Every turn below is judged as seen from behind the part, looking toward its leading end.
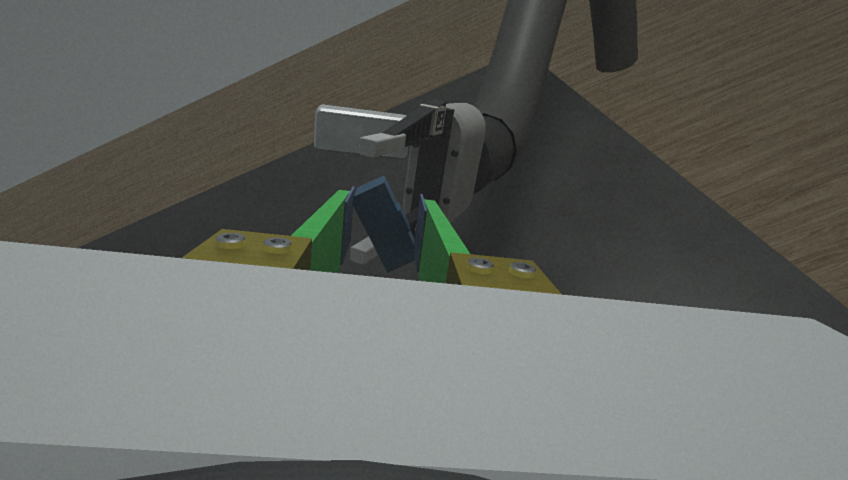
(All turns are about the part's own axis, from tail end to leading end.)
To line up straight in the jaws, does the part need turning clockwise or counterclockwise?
Clockwise
